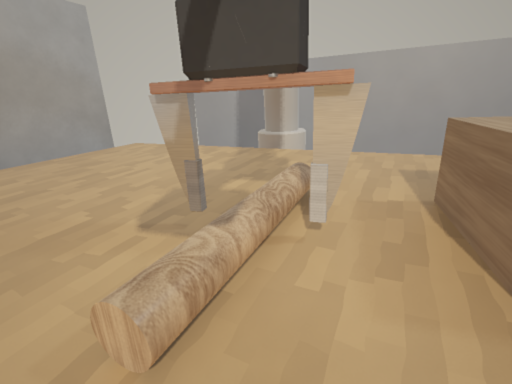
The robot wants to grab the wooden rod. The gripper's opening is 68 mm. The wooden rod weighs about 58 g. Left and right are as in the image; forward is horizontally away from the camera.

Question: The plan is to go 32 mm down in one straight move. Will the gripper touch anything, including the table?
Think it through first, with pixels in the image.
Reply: Path of the gripper's tip: (254, 214) to (256, 260)
Height above the table: 12 mm to -20 mm
After 13 mm, a finger hits the table at (324, 237).
Answer: Yes.
